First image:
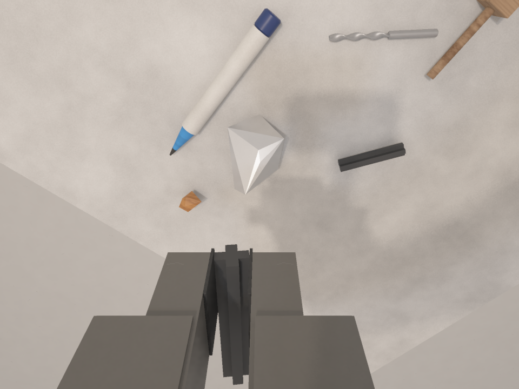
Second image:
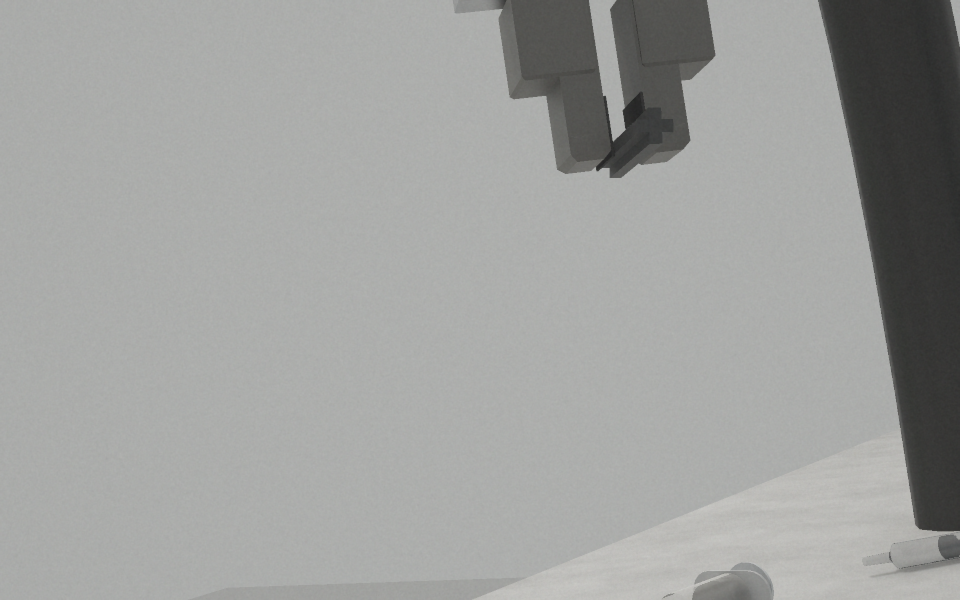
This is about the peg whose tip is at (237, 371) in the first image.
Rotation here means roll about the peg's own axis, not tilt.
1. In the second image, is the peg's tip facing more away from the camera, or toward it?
Toward

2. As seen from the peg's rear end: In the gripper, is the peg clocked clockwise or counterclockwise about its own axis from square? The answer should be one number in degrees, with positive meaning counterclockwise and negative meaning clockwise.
6

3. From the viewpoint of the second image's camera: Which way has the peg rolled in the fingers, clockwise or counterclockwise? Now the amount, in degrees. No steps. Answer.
Clockwise, 6°

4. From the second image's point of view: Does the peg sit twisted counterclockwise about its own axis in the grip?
No

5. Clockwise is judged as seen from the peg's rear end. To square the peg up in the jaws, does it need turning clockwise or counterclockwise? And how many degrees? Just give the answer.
Clockwise, 6°
